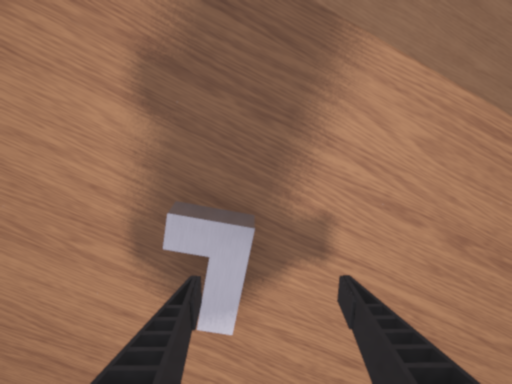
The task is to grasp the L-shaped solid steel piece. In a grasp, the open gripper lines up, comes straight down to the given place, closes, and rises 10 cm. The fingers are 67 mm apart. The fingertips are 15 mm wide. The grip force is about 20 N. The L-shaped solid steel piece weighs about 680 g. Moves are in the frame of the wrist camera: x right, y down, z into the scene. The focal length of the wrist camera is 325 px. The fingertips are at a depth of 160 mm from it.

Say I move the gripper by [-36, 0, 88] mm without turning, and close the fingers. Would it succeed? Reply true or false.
true
